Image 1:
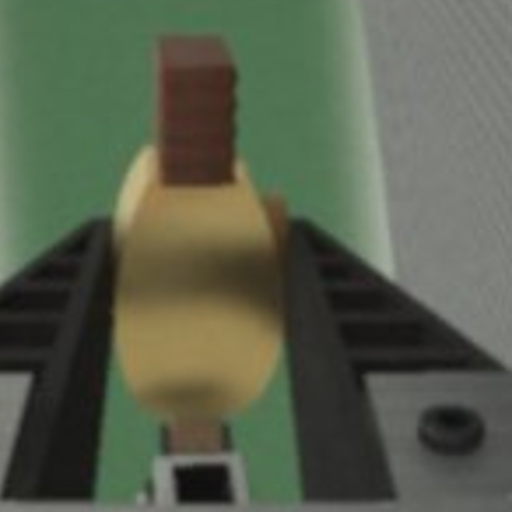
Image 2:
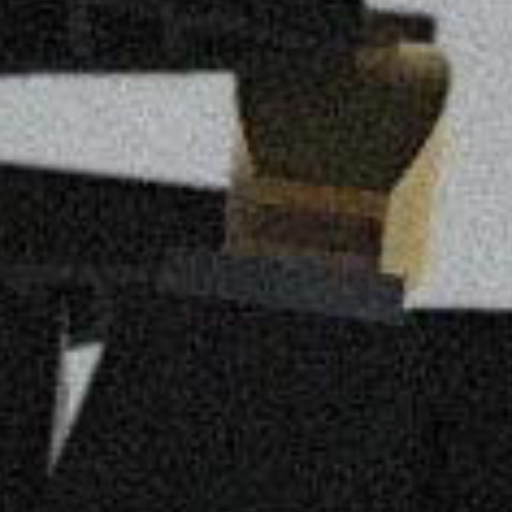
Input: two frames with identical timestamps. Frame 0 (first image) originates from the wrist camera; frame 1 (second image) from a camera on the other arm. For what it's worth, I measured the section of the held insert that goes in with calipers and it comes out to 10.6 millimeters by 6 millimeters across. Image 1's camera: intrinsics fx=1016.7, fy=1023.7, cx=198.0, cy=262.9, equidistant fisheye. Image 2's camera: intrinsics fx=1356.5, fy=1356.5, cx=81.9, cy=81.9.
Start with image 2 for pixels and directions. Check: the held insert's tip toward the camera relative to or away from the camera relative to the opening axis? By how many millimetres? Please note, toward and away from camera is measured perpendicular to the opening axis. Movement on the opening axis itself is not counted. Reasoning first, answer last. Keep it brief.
Image 2: tip at (310, 278), opening at (281, 327)
Image 1: tip at (193, 430), opening at (204, 491)
Let g be the gap along the axis, d the offset away from image 2's camera, and s the offset to the right in image 2
s ≈ 1.4 mm
In image 2 it looks 4.3 mm out along the axis: 0.59 g - 0.81 d + 0.01 s = 4.3
In image 1 it looks -1.4 mm across the axis (right is positive): -0.98 d - 0.19 s = -1.4
Solving: g = 8.9 mm, d = 1.2 mm
Final answer: Away, 1.2 mm

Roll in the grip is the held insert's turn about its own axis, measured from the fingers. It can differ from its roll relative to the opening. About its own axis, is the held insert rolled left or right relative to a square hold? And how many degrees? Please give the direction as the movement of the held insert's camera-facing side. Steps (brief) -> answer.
Across its tip, its midline runs from (248, 269) to (373, 287)
Square in the fingers, that would run from (248, 273) to (373, 283)
So it's rolled about 5° right
Final answer: Right, 5°

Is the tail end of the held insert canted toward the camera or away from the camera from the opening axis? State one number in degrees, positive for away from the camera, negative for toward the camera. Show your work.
Tip at (310, 278)
30 mm back along its center line: (343, 113)
If it were straight, that would be at (342, 112)
The difference has a component of 1.2 px away from the camera
At about 8.92 px/mm, that's 1.2 / 8.92 = 0.1 mm
Its tail end leans asin(0.1 / 30) = 0° that way
Final answer: 0

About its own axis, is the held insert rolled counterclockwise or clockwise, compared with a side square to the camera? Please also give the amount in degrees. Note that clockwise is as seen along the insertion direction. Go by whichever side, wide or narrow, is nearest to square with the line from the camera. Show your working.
Across its tip, its midline runs from (248, 269) to (373, 287)
Square to the camera, that would run from (248, 264) to (372, 292)
So it's rolled about 5° clockwise
Final answer: Clockwise, 5°

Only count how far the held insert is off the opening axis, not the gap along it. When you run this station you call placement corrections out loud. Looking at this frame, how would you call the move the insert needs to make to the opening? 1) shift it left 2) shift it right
1

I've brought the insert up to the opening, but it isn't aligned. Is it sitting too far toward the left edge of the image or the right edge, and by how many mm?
The right edge, 1.4 mm
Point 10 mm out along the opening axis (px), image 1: (204, 429)
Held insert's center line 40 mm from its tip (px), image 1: (193, 131)
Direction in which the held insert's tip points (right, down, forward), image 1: [0.00, 0.91, 0.42]
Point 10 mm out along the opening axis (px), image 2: (296, 255)
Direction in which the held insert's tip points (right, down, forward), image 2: [-0.26, 0.42, -0.87]
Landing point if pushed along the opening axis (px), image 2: (297, 344)
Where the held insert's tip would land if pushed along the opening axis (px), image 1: (193, 485)
